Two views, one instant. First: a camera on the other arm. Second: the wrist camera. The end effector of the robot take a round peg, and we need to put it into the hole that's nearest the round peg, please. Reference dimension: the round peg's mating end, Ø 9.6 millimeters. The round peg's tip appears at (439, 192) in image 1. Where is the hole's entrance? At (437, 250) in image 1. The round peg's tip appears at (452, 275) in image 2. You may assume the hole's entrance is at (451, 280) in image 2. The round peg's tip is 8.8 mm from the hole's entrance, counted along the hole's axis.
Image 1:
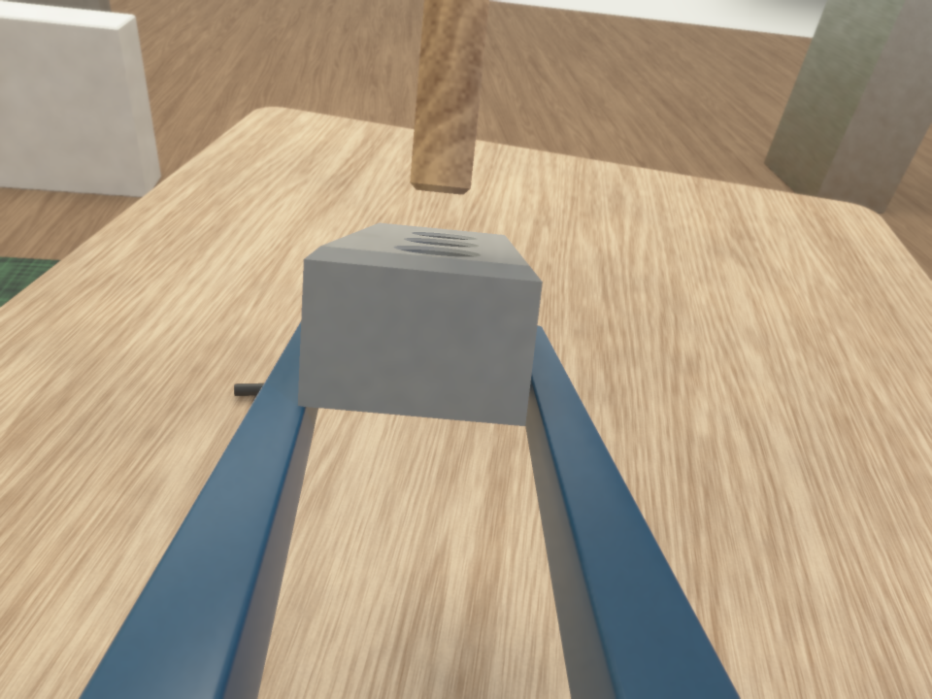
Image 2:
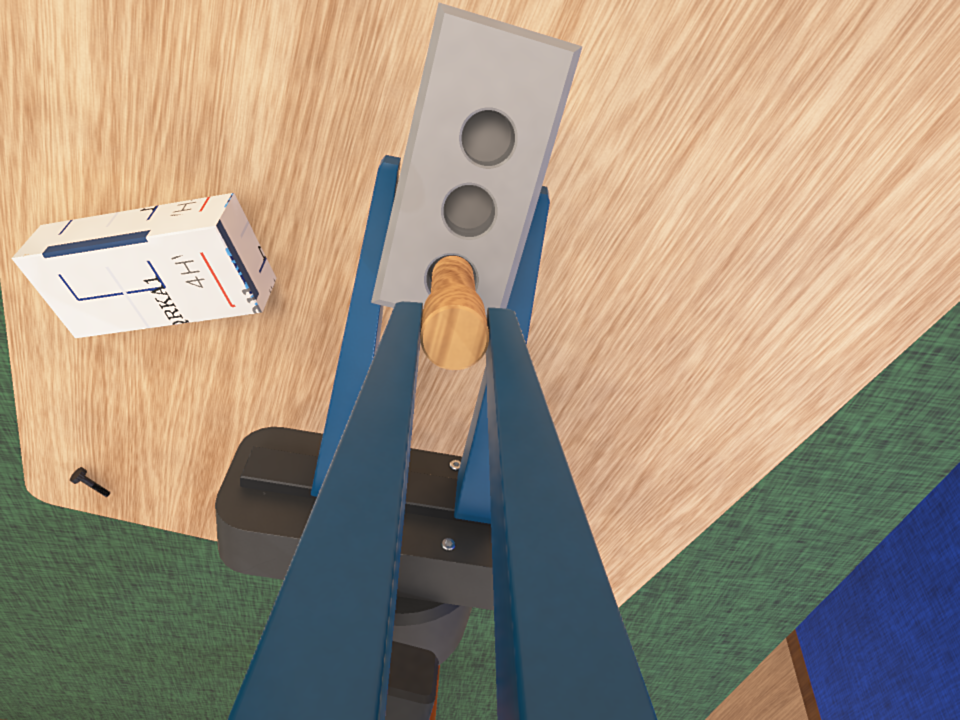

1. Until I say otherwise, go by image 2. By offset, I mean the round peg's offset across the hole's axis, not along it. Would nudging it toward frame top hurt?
Yes
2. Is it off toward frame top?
Yes
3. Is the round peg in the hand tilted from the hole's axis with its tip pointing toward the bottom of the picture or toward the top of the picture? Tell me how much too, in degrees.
0 degrees
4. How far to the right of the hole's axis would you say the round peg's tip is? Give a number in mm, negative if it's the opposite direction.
0.4
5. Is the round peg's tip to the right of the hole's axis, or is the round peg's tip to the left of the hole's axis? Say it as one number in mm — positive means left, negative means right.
-0.4
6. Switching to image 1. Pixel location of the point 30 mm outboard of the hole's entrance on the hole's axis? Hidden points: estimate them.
(454, 43)
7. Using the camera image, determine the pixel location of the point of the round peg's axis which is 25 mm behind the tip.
(455, 20)
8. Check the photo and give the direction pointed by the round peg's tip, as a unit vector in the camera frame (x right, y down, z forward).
[-0.10, 0.97, 0.23]
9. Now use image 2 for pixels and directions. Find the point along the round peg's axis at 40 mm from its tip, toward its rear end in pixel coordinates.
(454, 327)
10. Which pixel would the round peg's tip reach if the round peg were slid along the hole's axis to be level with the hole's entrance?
(452, 266)
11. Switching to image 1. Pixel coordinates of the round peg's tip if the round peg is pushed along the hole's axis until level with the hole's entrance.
(435, 248)
